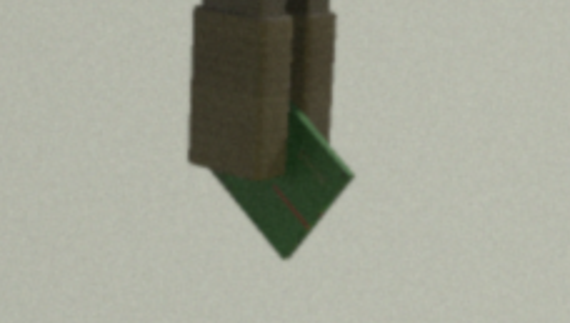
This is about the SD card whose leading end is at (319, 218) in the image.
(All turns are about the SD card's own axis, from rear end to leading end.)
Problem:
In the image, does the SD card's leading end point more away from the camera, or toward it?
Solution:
Toward
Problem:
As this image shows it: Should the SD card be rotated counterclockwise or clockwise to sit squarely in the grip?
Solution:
Counterclockwise
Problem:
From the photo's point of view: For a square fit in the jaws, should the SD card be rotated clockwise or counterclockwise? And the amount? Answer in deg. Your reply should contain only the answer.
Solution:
7.3 deg counterclockwise
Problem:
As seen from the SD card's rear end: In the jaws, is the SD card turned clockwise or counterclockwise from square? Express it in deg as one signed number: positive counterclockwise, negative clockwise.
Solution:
7.3
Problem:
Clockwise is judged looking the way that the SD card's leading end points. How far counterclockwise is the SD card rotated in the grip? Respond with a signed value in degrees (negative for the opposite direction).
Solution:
7.3
